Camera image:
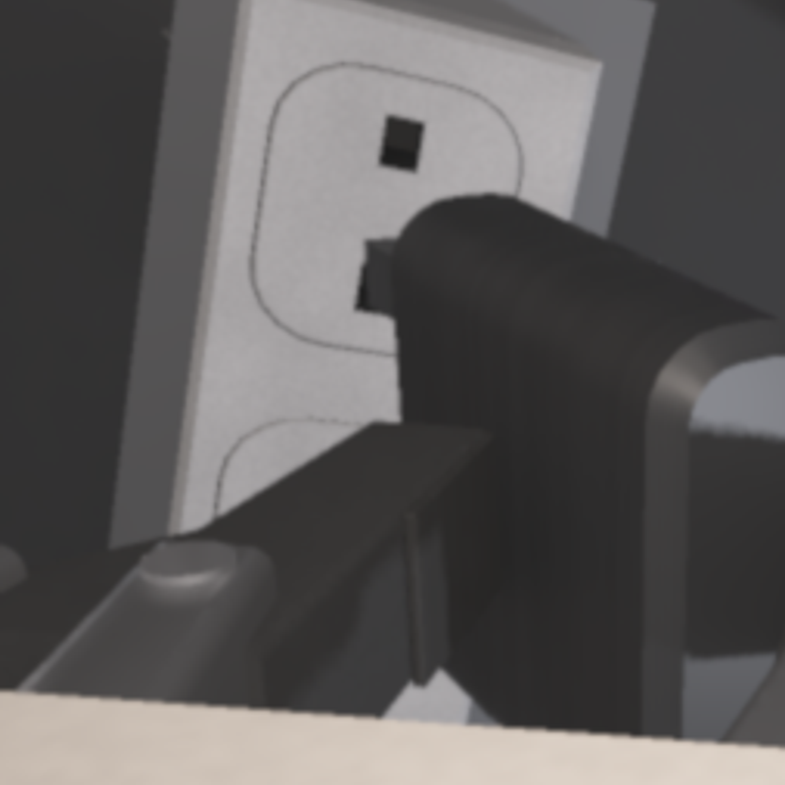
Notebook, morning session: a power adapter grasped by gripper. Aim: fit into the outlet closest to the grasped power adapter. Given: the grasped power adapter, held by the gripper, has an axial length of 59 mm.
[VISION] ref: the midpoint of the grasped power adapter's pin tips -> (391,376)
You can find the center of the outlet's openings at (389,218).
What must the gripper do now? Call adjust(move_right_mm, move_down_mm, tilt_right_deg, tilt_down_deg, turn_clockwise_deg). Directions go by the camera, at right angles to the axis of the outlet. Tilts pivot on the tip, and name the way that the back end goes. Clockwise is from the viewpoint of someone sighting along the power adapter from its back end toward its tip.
adjust(-0.6, 1.7, -23, -4, 12)
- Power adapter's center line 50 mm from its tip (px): (679,581)
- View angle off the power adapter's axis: 30 degrees
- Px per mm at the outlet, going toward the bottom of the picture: 6.8
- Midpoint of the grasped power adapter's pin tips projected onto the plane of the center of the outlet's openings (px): (391,206)
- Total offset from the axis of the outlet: 1.8 mm
